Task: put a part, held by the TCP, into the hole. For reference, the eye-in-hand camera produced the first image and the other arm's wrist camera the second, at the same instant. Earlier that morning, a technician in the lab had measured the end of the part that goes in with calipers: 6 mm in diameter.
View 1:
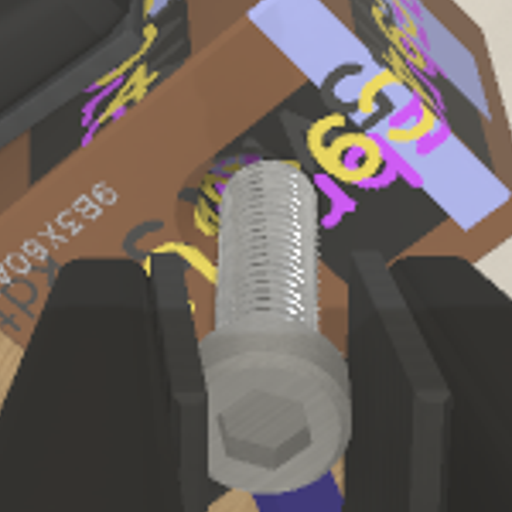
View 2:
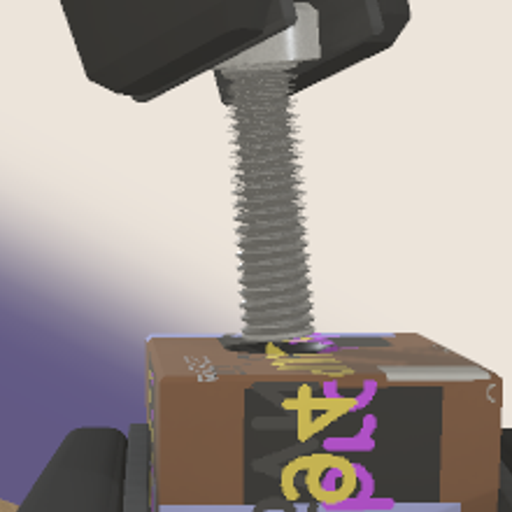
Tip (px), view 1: [269, 200]
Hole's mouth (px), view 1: [248, 210]
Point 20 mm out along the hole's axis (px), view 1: [271, 406]
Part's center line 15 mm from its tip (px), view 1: [266, 333]
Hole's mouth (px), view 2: [282, 348]
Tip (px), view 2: [278, 336]
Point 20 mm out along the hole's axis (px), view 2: [285, 80]
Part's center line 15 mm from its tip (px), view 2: [264, 139]
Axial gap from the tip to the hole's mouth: 0.8 mm
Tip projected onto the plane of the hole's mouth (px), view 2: [278, 345]
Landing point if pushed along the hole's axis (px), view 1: [268, 193]
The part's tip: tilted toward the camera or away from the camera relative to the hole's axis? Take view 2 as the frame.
Away
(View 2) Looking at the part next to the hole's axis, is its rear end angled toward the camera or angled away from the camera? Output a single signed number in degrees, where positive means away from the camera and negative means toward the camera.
-2
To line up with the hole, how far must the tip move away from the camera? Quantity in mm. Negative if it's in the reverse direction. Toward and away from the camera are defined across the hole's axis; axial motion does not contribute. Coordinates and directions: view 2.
-1.7
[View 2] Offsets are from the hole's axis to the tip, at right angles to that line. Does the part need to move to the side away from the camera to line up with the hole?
No
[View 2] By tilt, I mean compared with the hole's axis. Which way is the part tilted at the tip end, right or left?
Right
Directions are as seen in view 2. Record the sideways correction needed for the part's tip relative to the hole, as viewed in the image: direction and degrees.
Left, 5°
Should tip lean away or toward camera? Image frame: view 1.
toward
